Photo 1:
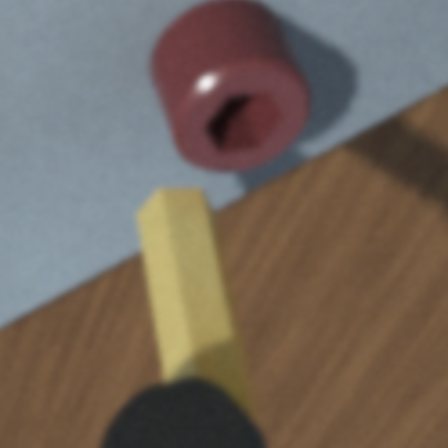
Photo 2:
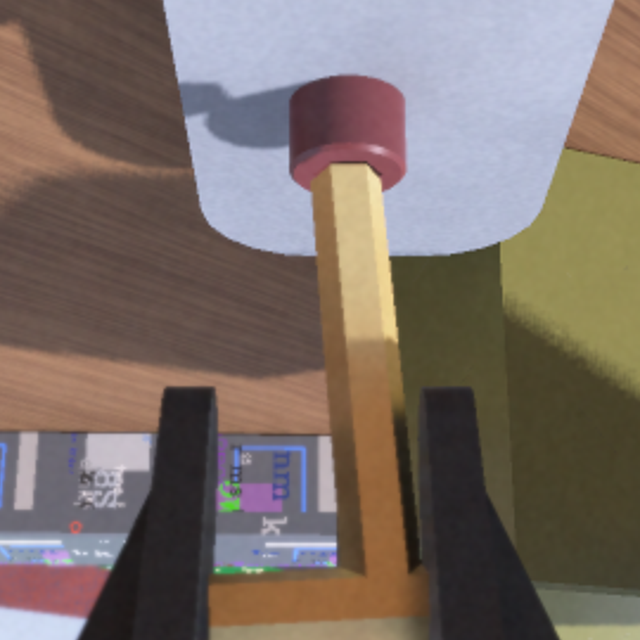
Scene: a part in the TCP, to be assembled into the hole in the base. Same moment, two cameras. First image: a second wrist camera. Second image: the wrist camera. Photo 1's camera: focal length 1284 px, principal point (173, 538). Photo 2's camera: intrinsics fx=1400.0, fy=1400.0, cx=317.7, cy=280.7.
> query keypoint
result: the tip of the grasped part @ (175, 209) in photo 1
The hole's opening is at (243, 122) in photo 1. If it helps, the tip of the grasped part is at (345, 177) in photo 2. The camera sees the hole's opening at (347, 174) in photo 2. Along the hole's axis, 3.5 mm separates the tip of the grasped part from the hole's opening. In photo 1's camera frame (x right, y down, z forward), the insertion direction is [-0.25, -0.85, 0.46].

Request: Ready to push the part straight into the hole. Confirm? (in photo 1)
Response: Not yet. Swing the part's tail end 6° right and 3° farther from the camera, pivoting on its tip. Twist it 4° counterclockwise, as seen from its tail end. Move the part 6.4 mm right and 1.5 mm closer to the camera. Then push it straight in.
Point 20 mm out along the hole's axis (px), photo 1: (334, 352)
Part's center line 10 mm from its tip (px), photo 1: (197, 322)
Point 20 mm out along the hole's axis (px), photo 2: (349, 403)
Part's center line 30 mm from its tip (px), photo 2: (380, 550)
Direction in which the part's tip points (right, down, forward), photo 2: [-0.07, -0.89, 0.46]
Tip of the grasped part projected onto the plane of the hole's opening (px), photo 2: (344, 137)
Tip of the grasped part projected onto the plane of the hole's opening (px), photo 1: (162, 172)

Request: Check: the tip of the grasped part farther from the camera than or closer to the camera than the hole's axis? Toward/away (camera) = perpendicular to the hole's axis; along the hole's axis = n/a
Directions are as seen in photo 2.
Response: Closer

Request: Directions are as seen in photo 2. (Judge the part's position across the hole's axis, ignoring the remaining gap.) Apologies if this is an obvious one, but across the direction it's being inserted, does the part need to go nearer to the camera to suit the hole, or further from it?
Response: further
